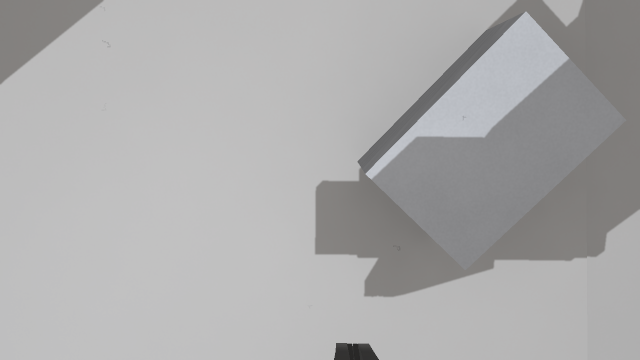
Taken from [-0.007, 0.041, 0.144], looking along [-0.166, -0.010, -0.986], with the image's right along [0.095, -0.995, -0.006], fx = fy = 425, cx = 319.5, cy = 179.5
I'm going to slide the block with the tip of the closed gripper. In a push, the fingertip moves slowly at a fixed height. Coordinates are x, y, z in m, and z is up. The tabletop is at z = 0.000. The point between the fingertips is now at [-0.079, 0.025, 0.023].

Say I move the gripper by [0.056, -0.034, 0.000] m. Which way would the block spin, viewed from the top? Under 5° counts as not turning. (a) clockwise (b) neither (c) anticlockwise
c
